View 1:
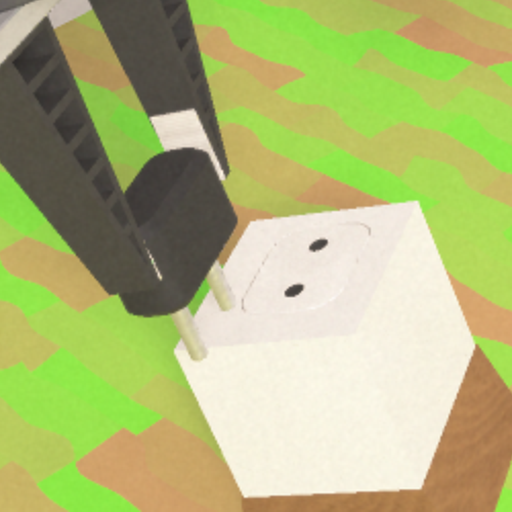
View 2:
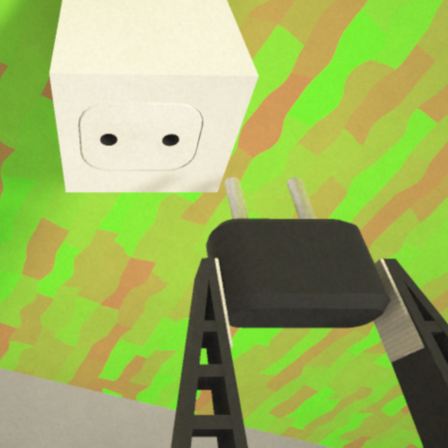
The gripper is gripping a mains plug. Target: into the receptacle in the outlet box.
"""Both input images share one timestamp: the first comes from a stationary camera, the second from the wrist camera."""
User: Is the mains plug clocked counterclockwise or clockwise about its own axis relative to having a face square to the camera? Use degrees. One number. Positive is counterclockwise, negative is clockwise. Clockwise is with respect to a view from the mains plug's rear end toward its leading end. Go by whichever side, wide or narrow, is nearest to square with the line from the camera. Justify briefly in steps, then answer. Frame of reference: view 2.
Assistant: Across its leading end, its midline runs from (224, 180) to (300, 180)
Square to the camera, that would run from (225, 189) to (302, 170)
So it's rolled about 25° clockwise
Answer: -25
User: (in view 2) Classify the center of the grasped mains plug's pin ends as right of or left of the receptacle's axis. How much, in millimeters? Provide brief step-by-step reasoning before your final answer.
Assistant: Leading end at (262, 180), receptacle at (139, 139)
Gap along the axis ≈ 10.4 mm
Pushed straight in, it lands at (254, 155)
Its miss has a component of 109.0 px right
Scale that way ≈ 3.24 px/mm
Offset = 109.0 / 3.24 = 33.6 mm
Answer: Right, 33.6 mm
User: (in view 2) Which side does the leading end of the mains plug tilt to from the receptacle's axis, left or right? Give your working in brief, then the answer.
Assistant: Leading end at (262, 180)
30 mm back along its center line: (290, 273)
If it were straight, that would be at (293, 273)
The difference has a component of 3.3 px left
At about 4.14 px/mm, that's 3.3 / 4.14 = 0.8 mm
Its rear end leans asin(0.8 / 30) = 2° that way, so its leading end points right
Answer: Right
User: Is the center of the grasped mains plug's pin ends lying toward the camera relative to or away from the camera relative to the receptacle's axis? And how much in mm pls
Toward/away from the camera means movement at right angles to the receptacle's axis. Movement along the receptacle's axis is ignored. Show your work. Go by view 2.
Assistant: View 2: leading end at (262, 180), receptacle at (139, 139)
View 1: leading end at (215, 331), receptacle at (306, 267)
Let g be the gap along the axis, d the offset away from view 2's camera, and s the offset to the right in view 2
s ≈ 33.7 mm
In view 2 it looks 14.9 mm out along the axis: 0.71 g + 0.69 d - 0.14 s = 14.9
In view 1 it looks -26.0 mm across the axis (right is positive): -0.97 d - 0.26 s = -26.0
Solving: g = 10.4 mm, d = 17.8 mm
Answer: Away, 17.8 mm
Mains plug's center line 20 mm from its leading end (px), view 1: (183, 263)
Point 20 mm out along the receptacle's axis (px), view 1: (279, 204)
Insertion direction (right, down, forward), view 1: [0.34, 0.87, 0.37]
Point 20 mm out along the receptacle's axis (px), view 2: (143, 192)
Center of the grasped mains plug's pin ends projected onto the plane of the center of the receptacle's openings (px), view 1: (231, 365)
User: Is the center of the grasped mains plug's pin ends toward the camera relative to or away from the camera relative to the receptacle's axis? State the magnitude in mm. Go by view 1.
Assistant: Toward, 27.0 mm
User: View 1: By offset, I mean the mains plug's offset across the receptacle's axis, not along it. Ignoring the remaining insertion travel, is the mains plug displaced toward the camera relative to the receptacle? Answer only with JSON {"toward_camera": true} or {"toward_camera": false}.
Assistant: {"toward_camera": true}
